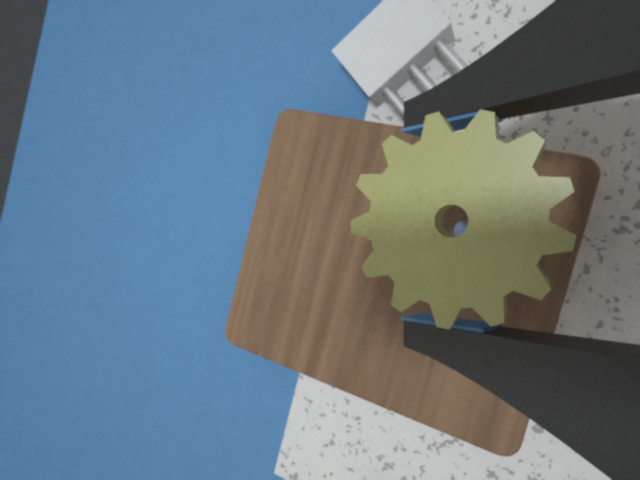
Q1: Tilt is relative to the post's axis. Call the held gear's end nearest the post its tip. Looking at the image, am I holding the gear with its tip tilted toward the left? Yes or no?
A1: No
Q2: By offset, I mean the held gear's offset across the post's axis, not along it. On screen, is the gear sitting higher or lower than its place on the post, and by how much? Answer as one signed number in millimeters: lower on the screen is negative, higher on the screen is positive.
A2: +2 mm
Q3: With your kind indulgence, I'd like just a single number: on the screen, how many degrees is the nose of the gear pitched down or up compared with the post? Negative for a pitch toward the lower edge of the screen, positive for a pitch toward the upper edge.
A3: +5°
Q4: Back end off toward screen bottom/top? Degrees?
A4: Toward screen bottom, 5°
